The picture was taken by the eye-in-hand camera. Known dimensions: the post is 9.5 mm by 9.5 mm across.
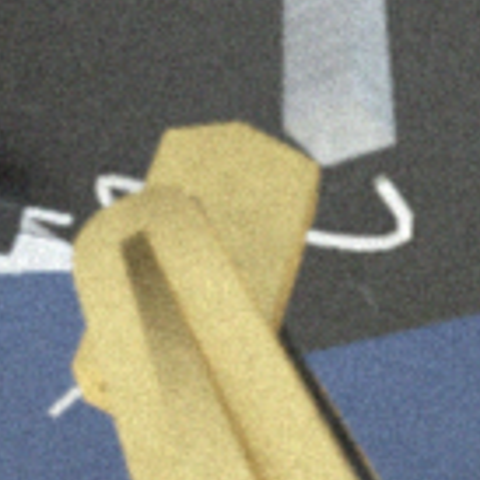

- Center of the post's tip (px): [338, 133]
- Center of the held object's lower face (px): [241, 168]
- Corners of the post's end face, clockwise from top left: [281, 125], [355, 98], [397, 142], [322, 166]
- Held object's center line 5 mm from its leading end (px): [229, 201]
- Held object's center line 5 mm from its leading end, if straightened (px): [240, 200]
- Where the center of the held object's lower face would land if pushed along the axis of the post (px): [242, 130]
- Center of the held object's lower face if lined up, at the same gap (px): [340, 172]

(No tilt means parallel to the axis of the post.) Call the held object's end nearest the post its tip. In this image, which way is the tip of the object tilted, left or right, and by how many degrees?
Right, 14.3 degrees

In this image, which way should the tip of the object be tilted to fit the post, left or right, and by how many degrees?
Left, 14.3 degrees

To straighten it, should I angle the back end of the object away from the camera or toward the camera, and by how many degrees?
Toward the camera, 4.9 degrees

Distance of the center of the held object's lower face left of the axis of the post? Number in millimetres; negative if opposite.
11.0

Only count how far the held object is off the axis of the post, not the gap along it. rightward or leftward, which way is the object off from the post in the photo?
leftward
